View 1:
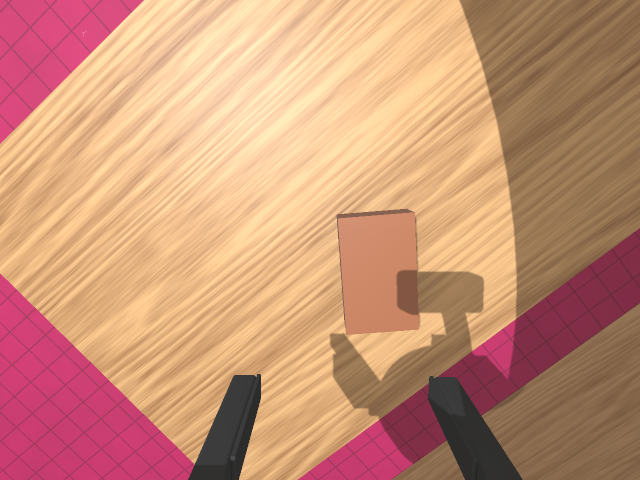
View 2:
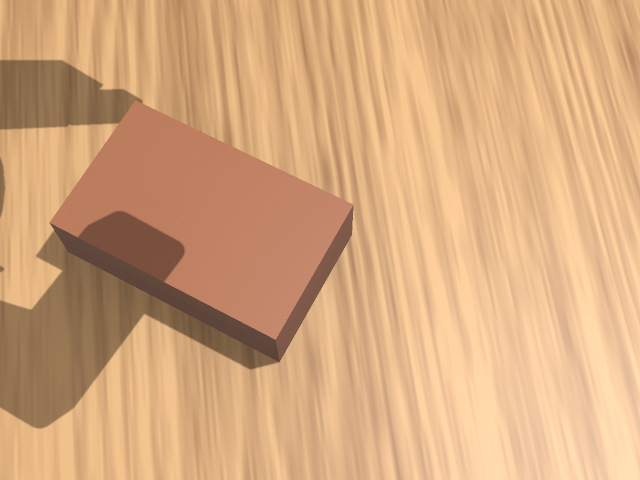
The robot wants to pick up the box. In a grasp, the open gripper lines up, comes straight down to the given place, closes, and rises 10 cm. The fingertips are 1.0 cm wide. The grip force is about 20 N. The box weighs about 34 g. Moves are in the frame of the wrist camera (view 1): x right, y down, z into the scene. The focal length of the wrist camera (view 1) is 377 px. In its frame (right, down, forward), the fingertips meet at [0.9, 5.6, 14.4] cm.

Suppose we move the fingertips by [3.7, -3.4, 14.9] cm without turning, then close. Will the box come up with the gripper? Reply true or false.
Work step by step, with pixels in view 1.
Open fingertips: [338, 268] and [420, 268]
Their height above the table: 1.5 cm
Way in: clear.
The fingers overlap it by 1.2 cm from their tips.
Width at the pads: 5.6 cm
Once gripped, the pads press on it about 5° from head-on.
Weight: about 34 g
Center of mass: [376, 270], 0.2 cm horizontally from the middle of where it's gripped
The pads can hold that.
Answer: true
